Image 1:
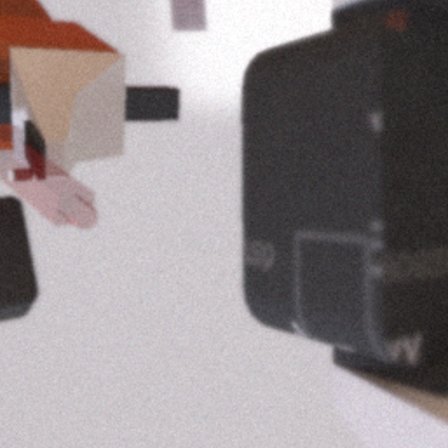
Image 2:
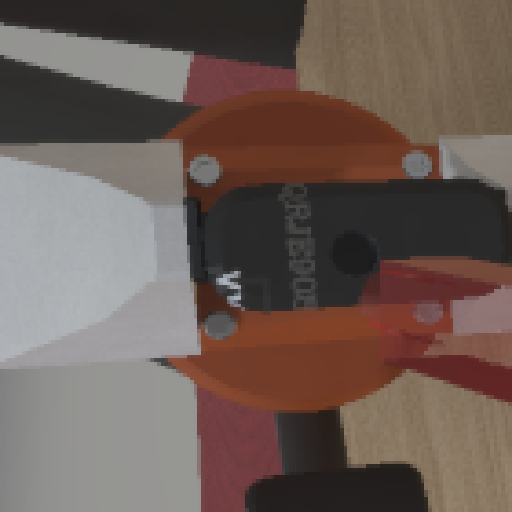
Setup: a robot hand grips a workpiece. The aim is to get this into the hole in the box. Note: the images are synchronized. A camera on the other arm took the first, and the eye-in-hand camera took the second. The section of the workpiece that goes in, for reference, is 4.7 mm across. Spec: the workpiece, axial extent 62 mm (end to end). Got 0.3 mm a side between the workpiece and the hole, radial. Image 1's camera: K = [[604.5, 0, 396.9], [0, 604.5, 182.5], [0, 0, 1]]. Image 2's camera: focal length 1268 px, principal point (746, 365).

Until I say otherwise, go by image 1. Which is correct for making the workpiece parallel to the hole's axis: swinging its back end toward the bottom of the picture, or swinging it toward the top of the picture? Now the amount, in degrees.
19 degrees down

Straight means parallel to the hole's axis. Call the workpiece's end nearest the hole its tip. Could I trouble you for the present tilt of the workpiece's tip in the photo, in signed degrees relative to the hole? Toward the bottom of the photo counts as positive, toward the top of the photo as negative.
+19°

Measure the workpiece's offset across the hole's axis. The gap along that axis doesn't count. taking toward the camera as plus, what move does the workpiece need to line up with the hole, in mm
-4 mm

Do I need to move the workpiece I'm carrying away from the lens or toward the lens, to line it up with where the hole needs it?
I need to move it away from the lens.

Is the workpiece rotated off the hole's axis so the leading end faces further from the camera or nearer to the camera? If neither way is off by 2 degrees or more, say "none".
Further

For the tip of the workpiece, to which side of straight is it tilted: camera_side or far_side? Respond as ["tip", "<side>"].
["tip", "far_side"]
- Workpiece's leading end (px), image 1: (87, 218)
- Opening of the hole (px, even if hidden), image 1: (277, 200)
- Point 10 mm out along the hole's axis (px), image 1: (238, 199)
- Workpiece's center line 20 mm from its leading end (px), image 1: (44, 185)
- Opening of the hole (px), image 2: (354, 253)
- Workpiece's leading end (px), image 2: (387, 299)
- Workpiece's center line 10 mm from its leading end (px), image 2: (456, 316)
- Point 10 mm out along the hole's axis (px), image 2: (364, 251)
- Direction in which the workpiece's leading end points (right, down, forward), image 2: [-0.68, -0.16, 0.71]
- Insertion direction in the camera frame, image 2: [-0.39, -0.06, 0.92]
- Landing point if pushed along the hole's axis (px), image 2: (322, 294)
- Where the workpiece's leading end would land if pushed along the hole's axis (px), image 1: (246, 233)

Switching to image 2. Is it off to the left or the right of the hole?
left

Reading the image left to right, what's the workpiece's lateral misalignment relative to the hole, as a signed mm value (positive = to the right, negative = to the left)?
-4 mm
